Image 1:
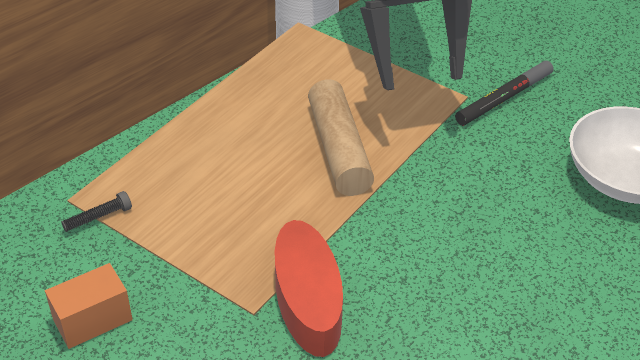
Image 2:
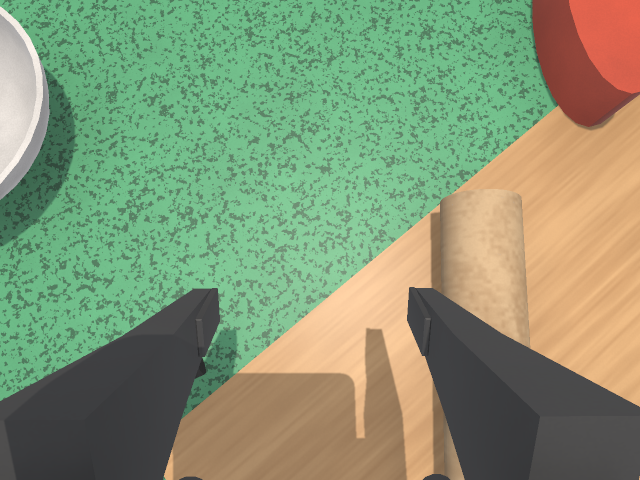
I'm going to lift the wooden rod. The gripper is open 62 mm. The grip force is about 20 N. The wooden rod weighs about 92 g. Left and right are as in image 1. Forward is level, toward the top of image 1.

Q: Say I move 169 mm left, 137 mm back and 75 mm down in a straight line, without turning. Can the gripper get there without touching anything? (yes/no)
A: no
